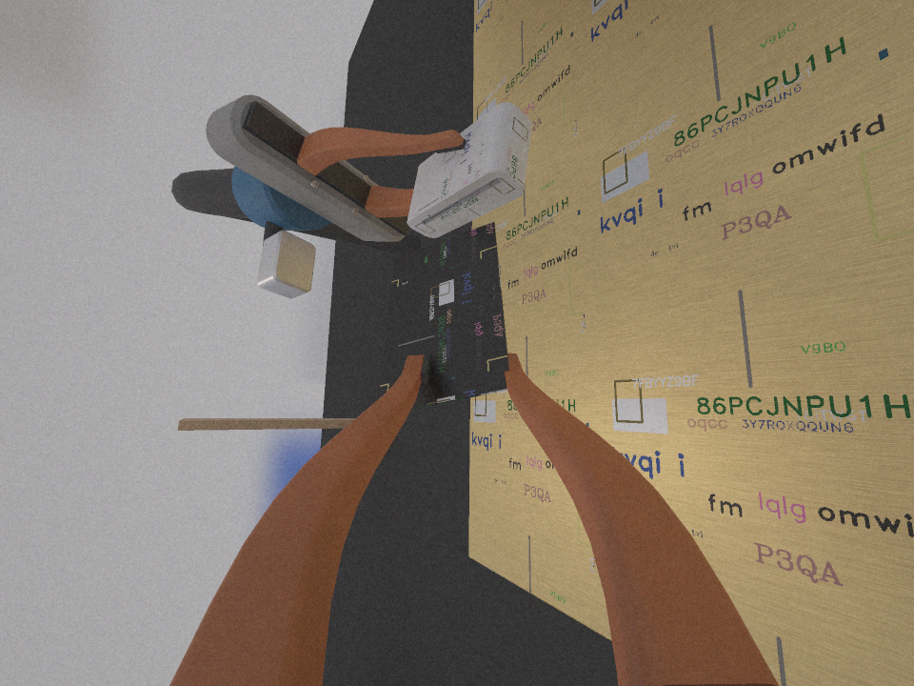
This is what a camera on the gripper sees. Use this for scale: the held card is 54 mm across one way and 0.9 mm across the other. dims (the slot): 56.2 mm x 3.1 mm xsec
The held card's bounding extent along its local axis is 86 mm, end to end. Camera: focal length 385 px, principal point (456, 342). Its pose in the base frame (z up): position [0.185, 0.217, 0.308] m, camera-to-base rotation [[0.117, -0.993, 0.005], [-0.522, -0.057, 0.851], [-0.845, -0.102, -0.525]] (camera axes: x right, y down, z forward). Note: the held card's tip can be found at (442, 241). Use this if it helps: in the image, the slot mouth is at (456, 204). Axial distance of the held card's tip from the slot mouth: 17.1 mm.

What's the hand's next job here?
Tilt the held card's rear end 7° left and 20° to the far side, pivoting on its leading end. Twist it 23° counterclockwise, as seen from its rear end. Shift the held card 3.8 mm right and 6.9 mm to the near side. Then slide it straight in.
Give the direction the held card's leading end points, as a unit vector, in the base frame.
[0.83, 0.52, -0.19]
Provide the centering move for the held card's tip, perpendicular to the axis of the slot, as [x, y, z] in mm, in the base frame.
[1.4, -7.8, -0.3]
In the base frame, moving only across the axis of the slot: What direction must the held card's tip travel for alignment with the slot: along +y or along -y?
-y
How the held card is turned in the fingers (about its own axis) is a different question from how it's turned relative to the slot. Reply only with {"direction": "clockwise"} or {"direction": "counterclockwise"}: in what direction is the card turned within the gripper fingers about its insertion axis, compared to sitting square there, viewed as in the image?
{"direction": "counterclockwise"}
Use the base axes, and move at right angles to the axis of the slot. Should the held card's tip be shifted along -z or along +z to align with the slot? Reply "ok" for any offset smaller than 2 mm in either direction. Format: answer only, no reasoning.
ok
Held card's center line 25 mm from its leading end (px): (441, 279)
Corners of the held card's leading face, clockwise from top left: (396, 256), (491, 222), (492, 223), (397, 258)
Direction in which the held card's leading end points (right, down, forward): [-0.01, -0.83, 0.55]
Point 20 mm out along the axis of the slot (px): (450, 240)
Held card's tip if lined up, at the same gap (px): (451, 235)
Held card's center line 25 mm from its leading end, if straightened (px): (433, 288)
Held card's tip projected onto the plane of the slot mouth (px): (447, 210)
